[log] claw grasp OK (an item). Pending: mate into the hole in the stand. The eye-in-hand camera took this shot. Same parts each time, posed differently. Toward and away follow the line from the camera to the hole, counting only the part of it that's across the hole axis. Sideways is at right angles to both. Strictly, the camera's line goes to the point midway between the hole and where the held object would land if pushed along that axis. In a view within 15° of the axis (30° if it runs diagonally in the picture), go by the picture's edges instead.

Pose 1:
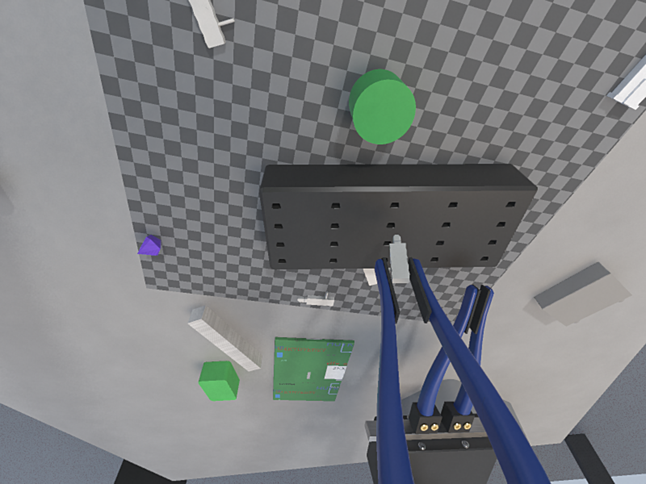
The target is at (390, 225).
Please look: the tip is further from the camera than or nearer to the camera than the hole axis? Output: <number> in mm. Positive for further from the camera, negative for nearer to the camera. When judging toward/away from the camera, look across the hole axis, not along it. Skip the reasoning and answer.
-3.1
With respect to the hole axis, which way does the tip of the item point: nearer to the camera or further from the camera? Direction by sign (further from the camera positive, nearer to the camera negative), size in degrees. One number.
-1
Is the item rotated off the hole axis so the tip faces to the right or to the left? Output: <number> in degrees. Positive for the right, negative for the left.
9
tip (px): (396, 235)
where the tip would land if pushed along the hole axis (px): (391, 220)
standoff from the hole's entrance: 13.5 mm

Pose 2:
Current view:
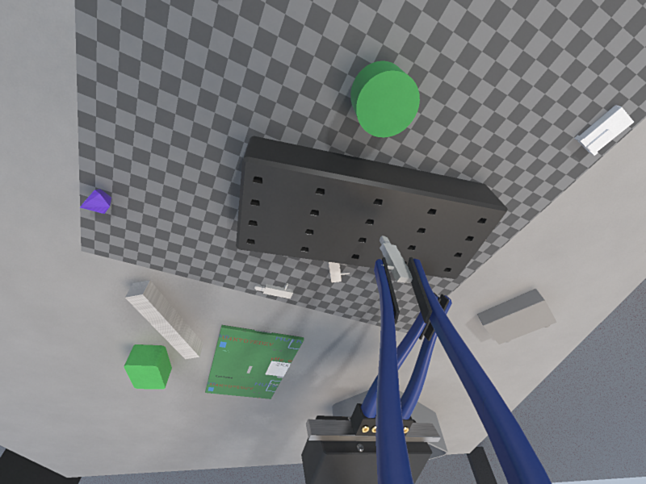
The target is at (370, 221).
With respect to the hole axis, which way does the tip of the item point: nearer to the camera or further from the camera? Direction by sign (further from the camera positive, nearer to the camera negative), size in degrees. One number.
-5
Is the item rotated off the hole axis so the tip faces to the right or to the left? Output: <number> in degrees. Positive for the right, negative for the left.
-7
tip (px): (382, 236)
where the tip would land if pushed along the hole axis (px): (377, 221)
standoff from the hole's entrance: 14.0 mm

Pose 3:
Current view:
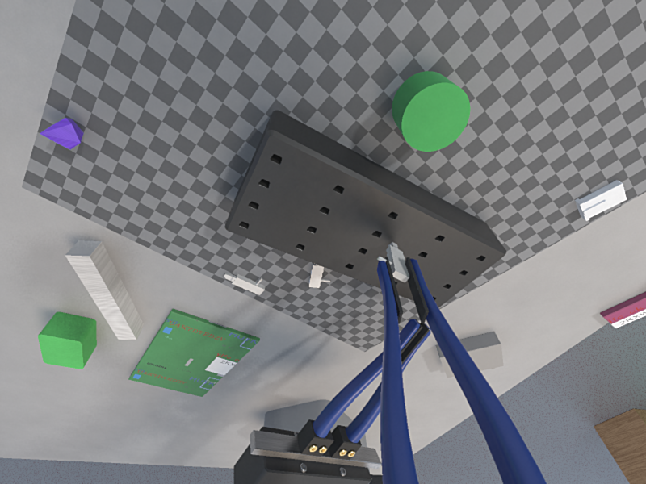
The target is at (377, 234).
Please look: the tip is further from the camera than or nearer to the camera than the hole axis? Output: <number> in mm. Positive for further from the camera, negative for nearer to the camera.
8.3
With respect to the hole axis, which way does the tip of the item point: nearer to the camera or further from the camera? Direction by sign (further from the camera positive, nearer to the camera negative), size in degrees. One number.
12
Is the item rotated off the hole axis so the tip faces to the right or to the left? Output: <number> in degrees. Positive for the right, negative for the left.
3
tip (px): (392, 243)
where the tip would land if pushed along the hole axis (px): (392, 241)
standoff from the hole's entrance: 1.6 mm

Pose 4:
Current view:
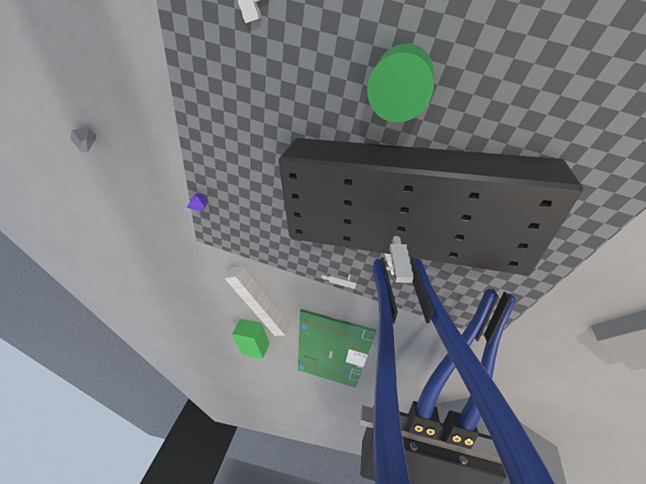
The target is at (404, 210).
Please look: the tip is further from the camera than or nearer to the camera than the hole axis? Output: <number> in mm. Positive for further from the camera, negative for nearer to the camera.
7.3
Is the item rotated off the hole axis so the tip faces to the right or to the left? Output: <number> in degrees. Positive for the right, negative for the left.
-12
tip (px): (396, 237)
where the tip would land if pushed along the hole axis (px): (398, 219)
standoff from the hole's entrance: 15.7 mm

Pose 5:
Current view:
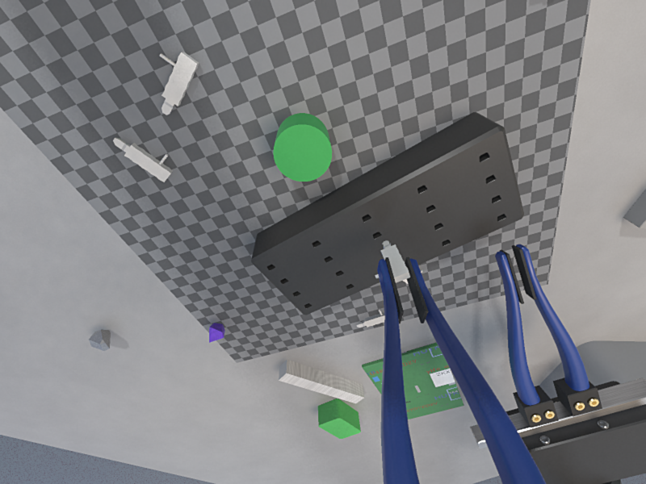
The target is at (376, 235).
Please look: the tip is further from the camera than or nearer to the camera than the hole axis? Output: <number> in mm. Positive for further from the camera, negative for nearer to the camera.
-0.8
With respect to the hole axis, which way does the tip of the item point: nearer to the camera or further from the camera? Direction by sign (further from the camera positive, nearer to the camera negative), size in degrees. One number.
3
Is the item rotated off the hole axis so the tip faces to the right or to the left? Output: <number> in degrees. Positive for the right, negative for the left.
-3
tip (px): (385, 242)
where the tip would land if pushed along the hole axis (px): (381, 232)
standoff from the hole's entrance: 9.3 mm

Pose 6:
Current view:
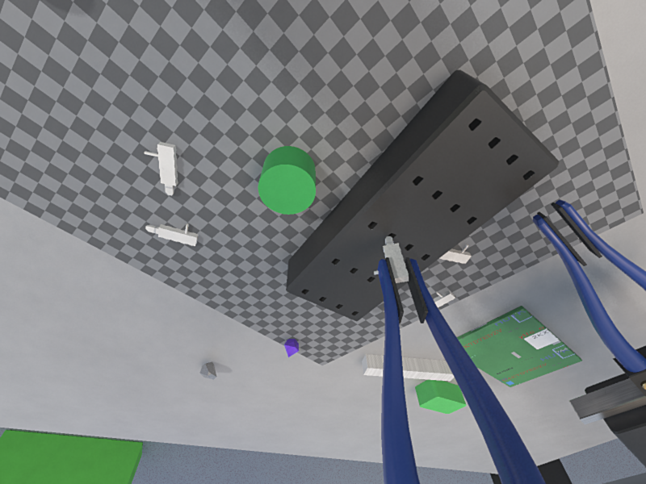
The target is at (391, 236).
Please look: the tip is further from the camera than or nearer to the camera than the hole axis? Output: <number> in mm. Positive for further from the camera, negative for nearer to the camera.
-2.1
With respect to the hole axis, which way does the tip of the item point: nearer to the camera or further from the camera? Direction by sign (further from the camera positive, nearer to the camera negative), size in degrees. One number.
0
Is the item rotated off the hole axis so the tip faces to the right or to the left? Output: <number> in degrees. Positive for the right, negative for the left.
0
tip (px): (388, 237)
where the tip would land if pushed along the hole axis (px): (387, 234)
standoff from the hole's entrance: 2.4 mm
